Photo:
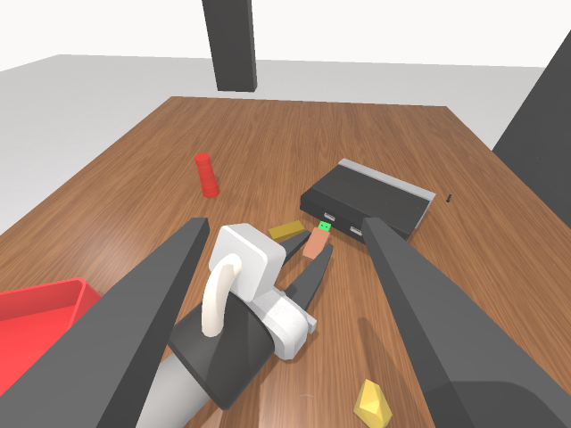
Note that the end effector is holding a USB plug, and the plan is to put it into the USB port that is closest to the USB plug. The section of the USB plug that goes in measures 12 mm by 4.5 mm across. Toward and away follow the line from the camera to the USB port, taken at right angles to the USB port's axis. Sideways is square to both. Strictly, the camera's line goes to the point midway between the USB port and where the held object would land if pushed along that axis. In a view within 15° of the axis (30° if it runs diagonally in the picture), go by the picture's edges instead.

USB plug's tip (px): (325, 223)
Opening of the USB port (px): (329, 216)
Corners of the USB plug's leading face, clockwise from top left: (321, 220), (331, 224), (330, 226), (320, 223)
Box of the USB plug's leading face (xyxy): [320, 220, 331, 226]
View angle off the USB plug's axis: 55 degrees
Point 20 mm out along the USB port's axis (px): (319, 226)
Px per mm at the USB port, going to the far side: 0.6
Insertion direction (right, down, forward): [0.64, -0.53, 0.56]
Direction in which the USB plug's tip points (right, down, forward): [0.43, -0.72, 0.54]
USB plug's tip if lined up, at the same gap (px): (324, 221)
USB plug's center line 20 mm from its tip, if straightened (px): (315, 233)
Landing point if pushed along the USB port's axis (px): (330, 218)
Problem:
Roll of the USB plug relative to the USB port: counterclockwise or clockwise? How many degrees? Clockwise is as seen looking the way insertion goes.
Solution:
Hard to tell from this view: probably between 22 degrees clockwise and 13 degrees counterclockwise. A closer look or another angle would help.
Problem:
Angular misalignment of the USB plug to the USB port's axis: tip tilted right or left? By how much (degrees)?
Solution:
16 degrees left
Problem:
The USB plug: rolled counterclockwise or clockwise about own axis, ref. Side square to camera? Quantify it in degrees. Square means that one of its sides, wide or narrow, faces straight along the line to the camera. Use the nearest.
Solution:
Unclear from this view: somewhere between 3 degrees clockwise and 31 degrees counterclockwise. A closer look or another angle would help.
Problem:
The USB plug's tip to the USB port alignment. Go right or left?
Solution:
Left
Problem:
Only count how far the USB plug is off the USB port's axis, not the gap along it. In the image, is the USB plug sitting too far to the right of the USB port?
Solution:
Yes
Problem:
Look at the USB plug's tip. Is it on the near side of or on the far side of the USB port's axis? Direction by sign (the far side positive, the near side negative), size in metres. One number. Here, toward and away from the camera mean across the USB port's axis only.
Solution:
0.0004
